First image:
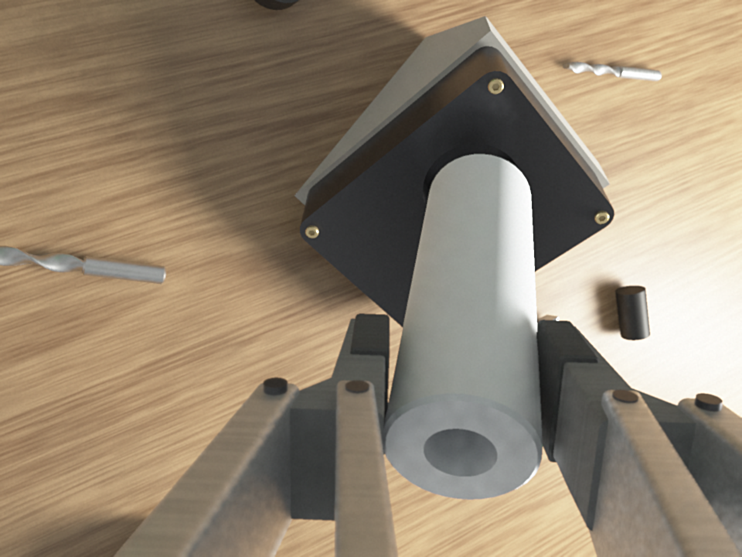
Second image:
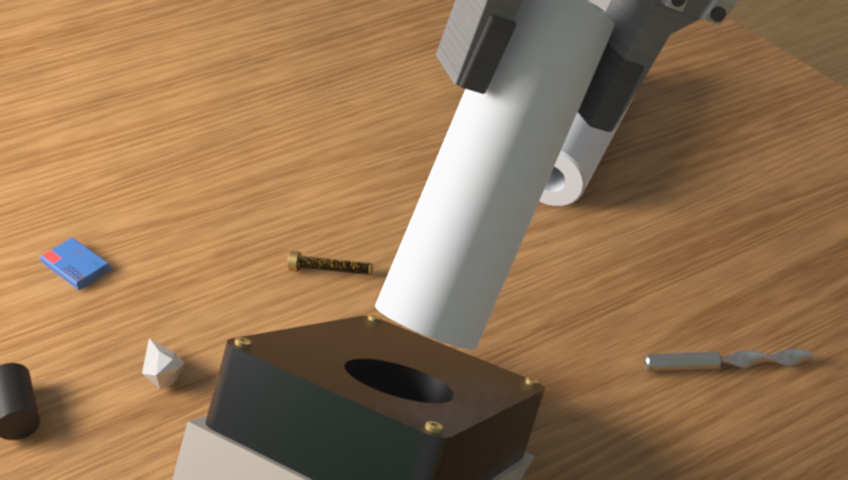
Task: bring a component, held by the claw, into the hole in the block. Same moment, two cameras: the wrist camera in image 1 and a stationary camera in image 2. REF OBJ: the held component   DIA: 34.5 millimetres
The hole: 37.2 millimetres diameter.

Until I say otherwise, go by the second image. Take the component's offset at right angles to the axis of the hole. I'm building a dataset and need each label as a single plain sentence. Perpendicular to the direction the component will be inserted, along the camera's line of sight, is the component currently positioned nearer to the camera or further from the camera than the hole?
It is positioned nearer to the camera.

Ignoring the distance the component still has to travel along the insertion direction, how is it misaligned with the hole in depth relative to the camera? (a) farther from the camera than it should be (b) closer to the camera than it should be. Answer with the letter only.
b
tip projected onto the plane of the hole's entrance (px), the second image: (407, 388)
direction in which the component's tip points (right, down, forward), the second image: [-0.39, 0.92, 0.07]

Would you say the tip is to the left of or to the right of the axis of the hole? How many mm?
3.3 mm right

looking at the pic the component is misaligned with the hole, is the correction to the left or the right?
to the left
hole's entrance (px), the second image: (399, 380)
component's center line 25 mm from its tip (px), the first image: (476, 239)

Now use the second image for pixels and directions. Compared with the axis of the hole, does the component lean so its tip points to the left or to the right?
left
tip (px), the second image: (426, 326)
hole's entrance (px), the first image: (472, 189)
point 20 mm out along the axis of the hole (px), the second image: (416, 322)
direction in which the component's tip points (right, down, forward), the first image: [0.17, -0.59, 0.79]

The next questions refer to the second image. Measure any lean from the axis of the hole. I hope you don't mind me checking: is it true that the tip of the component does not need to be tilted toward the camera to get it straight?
Yes

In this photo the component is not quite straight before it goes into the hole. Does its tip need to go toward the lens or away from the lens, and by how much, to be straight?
Away from the lens, 4°
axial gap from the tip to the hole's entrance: 21.1 mm
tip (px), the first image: (479, 199)
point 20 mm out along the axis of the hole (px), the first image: (477, 216)
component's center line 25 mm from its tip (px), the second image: (456, 253)
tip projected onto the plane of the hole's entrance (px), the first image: (473, 171)

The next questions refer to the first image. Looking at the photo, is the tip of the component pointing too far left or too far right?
It's pointing too far right.

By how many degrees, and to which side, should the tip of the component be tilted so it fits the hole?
8° to the left

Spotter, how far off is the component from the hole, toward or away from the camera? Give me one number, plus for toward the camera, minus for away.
+7.1 mm

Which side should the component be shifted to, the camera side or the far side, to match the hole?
The far side, 7.1 mm.
